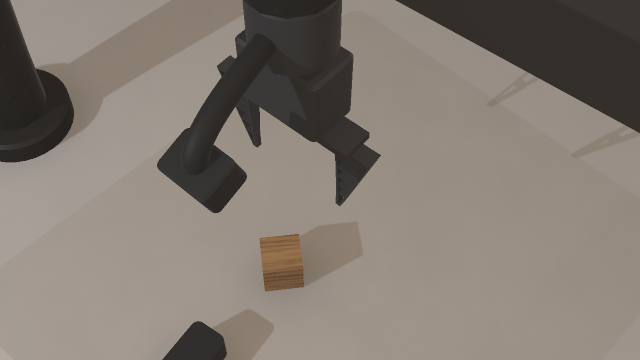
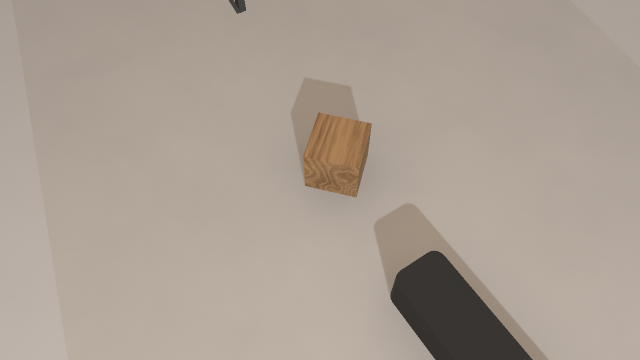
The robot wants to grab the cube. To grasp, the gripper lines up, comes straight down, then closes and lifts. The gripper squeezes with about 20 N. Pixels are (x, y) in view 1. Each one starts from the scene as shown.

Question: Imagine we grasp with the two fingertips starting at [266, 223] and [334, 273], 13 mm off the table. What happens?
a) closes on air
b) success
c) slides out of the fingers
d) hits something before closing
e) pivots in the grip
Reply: c

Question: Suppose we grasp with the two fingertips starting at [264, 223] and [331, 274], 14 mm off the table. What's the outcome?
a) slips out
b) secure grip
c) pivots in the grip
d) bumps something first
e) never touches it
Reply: a

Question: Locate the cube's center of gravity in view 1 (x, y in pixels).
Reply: [281, 262]
